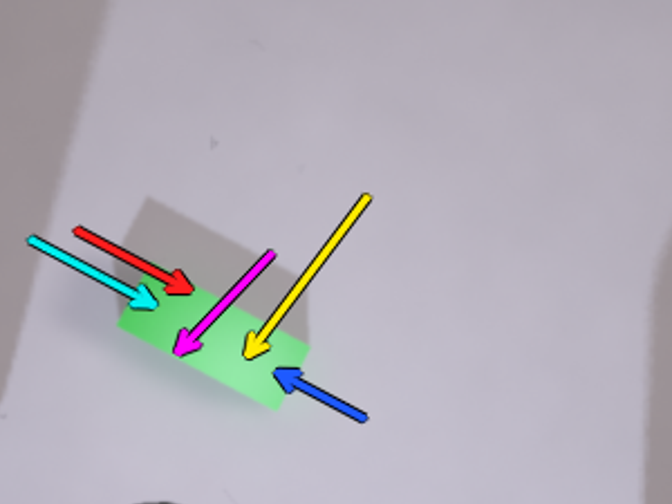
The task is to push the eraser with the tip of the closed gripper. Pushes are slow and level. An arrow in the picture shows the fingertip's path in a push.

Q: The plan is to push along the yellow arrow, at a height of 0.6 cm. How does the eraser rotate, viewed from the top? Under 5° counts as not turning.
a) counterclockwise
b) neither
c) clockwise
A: c
